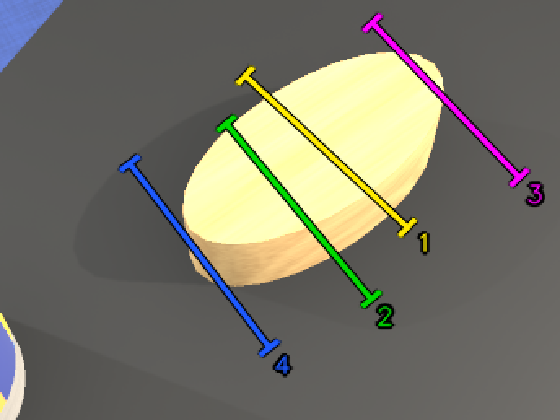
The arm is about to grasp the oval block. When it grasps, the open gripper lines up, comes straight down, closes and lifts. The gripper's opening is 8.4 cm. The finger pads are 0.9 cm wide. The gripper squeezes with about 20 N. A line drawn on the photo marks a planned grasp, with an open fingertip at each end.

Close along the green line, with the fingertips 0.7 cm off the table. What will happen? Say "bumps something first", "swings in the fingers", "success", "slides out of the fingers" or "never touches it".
success
